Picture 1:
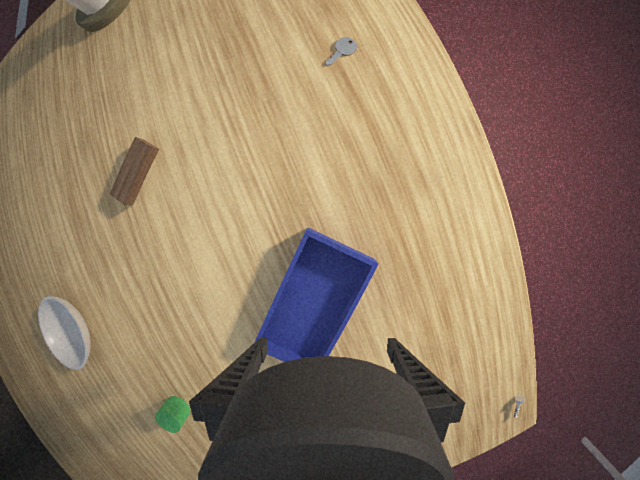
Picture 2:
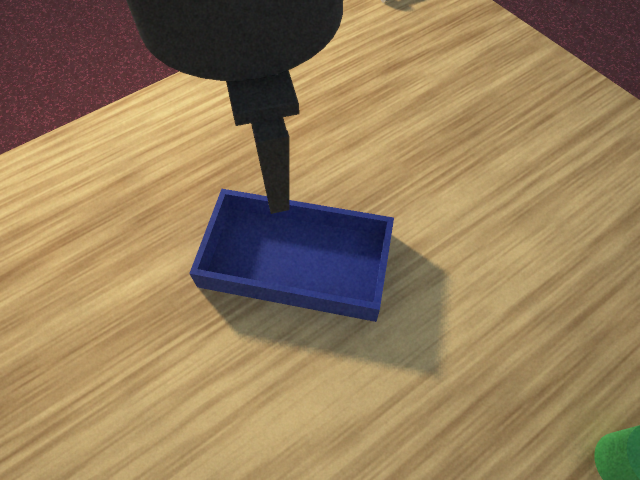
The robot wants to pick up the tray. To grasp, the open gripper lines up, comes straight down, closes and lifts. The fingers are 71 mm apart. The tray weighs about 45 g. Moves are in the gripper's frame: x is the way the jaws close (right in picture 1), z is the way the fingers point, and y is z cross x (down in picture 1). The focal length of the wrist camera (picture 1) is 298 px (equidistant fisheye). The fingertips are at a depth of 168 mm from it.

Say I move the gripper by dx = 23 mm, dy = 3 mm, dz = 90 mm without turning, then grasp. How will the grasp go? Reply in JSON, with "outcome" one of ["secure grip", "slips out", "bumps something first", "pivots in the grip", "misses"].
{"outcome": "secure grip"}

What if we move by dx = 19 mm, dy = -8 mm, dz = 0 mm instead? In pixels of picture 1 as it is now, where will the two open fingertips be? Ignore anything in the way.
(299, 333) and (418, 331)

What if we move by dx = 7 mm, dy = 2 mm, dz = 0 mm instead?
(279, 347) and (397, 346)
